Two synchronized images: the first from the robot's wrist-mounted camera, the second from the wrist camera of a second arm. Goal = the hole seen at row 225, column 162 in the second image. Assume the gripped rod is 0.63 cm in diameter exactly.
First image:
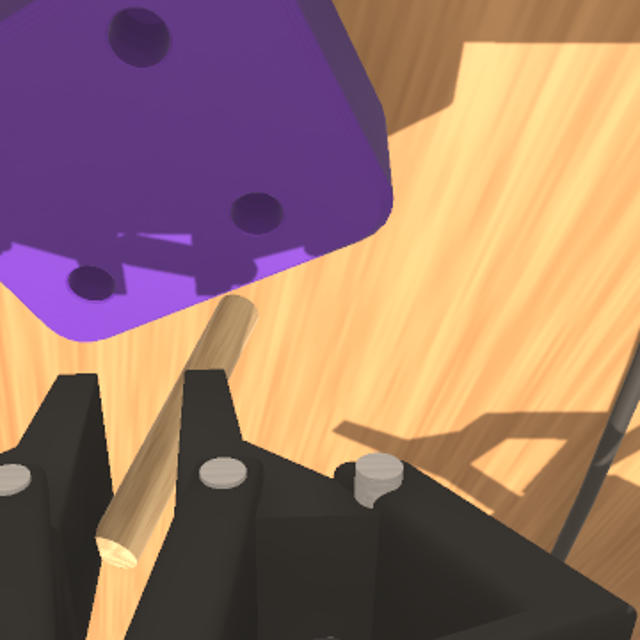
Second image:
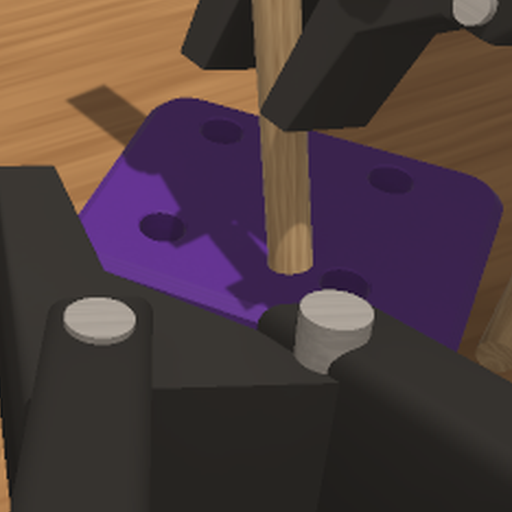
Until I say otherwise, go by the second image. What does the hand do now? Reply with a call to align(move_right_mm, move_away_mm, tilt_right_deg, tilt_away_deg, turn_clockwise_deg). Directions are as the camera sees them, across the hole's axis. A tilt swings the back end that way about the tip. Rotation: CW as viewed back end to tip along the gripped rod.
align(-20.1, 13.0, 14, -12, 0)
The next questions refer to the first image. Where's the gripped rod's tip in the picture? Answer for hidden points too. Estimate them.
(238, 310)
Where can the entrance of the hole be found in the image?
(91, 285)
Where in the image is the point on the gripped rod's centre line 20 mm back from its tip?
(187, 410)
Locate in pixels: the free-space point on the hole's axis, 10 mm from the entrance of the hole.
(81, 331)
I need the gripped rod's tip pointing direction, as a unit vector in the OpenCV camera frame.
[0.35, -0.75, 0.56]
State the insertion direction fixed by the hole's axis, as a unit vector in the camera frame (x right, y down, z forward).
[0.05, -0.80, 0.60]
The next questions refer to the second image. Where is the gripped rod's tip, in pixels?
(290, 263)
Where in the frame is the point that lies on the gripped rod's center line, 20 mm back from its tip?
(283, 139)
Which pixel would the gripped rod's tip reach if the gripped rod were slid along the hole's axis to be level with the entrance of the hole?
(281, 302)
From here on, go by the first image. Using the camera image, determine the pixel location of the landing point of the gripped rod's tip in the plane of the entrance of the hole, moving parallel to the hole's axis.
(241, 273)
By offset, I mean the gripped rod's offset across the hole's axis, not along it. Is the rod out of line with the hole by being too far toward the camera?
Yes
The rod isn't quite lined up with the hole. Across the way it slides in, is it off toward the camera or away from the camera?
toward
